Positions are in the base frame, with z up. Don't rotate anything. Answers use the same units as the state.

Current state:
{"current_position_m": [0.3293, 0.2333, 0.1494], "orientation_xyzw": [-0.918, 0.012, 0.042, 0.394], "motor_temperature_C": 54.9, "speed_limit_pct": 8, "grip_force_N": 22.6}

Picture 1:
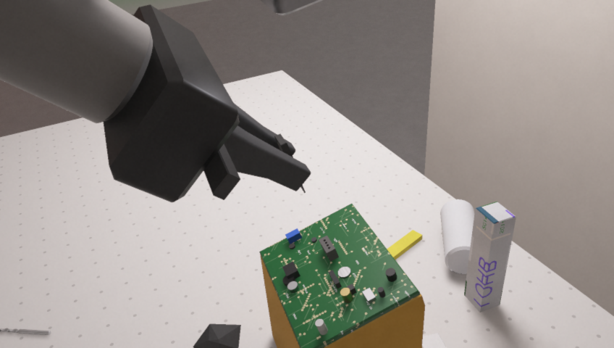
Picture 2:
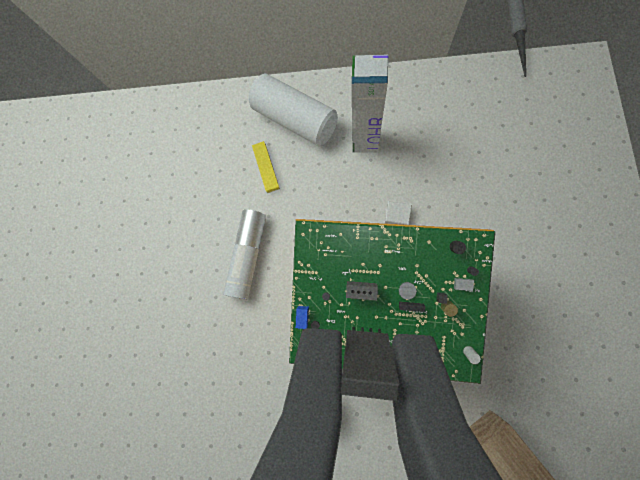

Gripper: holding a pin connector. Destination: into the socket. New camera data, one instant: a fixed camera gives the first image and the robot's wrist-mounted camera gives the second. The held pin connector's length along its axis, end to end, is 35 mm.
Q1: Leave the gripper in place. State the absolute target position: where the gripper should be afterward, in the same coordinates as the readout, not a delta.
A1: [0.3293, 0.2333, 0.1494]

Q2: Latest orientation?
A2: [-0.918, 0.012, 0.042, 0.394]
